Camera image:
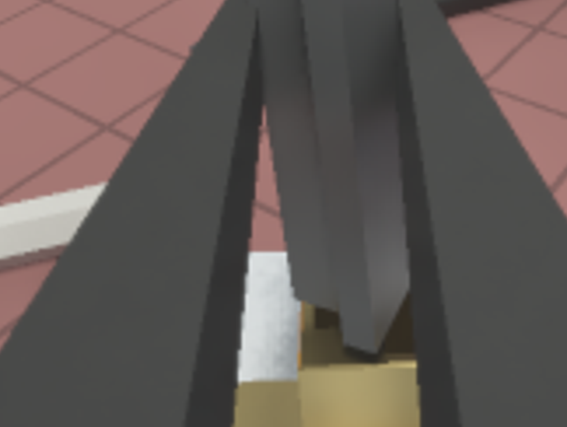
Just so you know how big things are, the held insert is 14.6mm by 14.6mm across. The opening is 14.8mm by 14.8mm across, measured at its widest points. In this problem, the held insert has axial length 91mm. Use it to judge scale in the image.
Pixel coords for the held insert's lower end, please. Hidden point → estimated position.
(348, 304)

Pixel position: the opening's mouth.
(365, 311)

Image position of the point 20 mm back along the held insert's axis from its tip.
(335, 193)

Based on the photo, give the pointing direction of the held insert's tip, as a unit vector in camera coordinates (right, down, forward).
[0.09, 0.88, 0.46]

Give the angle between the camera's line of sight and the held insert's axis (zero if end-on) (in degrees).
44

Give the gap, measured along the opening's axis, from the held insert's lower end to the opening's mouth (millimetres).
3

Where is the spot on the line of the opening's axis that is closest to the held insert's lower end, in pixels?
(365, 298)

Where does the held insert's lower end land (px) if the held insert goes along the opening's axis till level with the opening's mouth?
(349, 318)

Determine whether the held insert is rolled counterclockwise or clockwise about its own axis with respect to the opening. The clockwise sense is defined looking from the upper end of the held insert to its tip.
Clockwise

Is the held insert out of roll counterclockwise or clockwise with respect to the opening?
Clockwise

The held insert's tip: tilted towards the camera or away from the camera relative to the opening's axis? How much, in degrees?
0°
